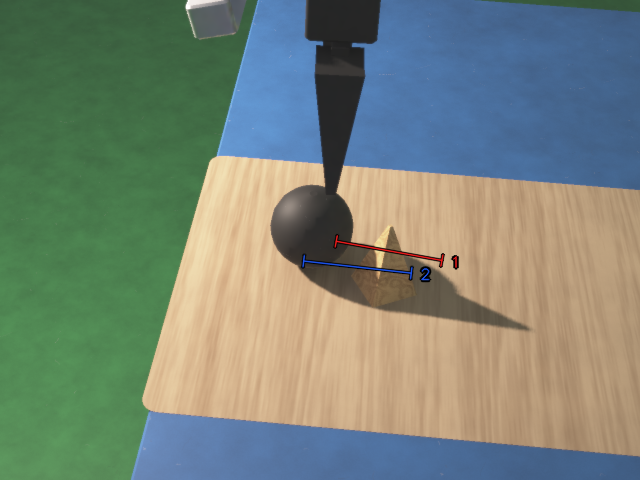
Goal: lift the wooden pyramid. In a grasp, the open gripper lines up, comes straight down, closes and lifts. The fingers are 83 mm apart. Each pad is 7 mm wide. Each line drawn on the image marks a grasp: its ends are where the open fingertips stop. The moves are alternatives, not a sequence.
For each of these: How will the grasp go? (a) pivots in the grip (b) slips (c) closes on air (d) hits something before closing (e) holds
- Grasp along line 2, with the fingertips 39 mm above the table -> c
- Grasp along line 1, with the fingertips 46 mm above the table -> b
